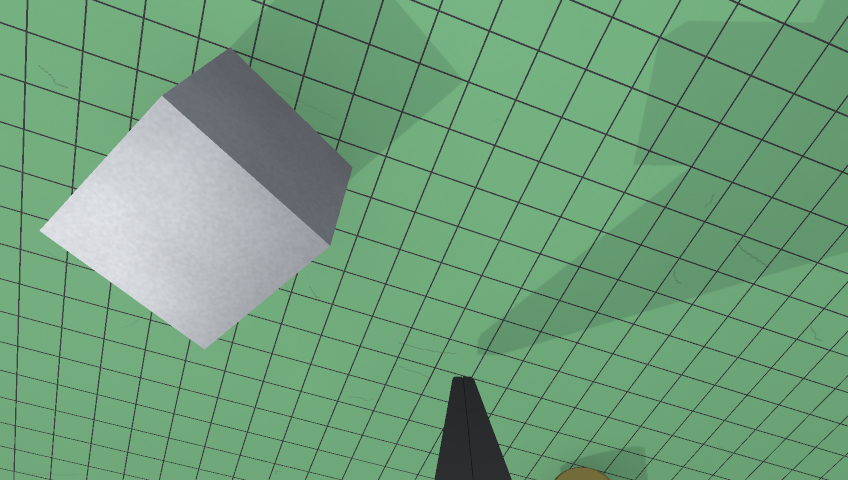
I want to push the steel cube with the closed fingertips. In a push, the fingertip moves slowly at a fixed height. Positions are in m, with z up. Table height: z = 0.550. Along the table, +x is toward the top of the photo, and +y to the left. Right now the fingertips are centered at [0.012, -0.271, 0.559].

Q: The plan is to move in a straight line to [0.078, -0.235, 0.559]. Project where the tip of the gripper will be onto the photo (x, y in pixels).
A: [278, 117]

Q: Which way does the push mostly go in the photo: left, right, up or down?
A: up

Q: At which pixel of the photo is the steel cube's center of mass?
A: [217, 194]

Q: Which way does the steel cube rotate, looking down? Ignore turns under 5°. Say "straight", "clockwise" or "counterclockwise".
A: counterclockwise
